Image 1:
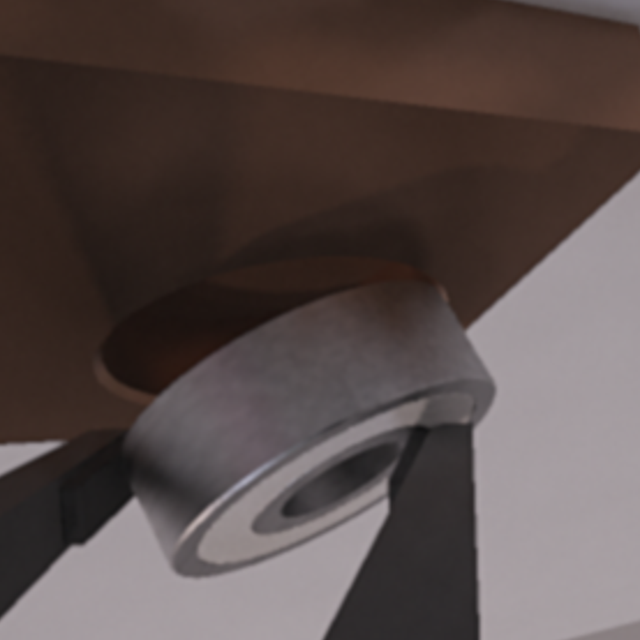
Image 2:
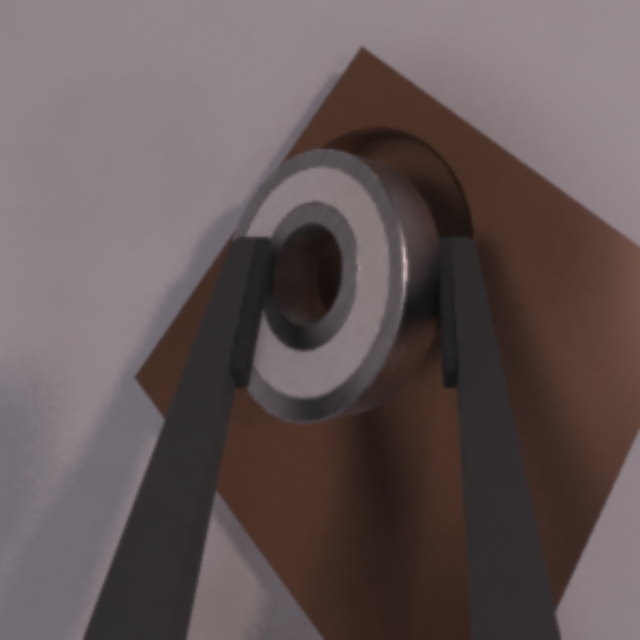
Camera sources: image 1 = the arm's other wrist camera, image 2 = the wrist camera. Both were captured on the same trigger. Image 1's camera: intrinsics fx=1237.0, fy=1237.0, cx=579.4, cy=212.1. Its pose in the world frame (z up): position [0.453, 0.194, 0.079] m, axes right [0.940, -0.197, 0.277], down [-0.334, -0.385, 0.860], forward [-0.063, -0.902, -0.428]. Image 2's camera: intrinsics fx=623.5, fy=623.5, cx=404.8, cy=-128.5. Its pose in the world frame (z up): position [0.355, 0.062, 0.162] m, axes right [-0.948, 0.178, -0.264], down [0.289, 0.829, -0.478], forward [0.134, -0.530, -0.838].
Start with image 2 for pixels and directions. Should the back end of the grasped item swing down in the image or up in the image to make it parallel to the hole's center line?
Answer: Down
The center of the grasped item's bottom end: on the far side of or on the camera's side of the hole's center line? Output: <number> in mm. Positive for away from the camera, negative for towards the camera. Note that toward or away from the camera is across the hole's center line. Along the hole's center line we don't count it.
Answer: 2.2
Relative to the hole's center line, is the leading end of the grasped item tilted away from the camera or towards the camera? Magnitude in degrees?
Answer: 15.3° towards
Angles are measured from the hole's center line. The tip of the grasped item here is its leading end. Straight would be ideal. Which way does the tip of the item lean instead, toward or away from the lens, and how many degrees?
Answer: Toward the lens, 15.3°
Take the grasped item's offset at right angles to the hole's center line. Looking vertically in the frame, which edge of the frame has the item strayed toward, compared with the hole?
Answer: The bottom edge
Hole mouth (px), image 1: (278, 340)
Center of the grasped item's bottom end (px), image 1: (291, 384)
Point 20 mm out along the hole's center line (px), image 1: (306, 491)
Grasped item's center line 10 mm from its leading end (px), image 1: (329, 455)
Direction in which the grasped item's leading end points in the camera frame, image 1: [-0.53, -0.79, 0.33]
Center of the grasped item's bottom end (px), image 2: (349, 274)
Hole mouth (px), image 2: (372, 236)
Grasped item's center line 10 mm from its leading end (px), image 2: (318, 272)
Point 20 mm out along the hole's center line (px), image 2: (338, 238)
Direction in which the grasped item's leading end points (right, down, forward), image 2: [0.51, 0.48, 0.71]
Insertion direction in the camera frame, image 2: [0.26, 0.48, 0.84]
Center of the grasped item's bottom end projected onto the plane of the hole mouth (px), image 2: (364, 271)
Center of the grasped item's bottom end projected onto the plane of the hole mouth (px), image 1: (278, 319)
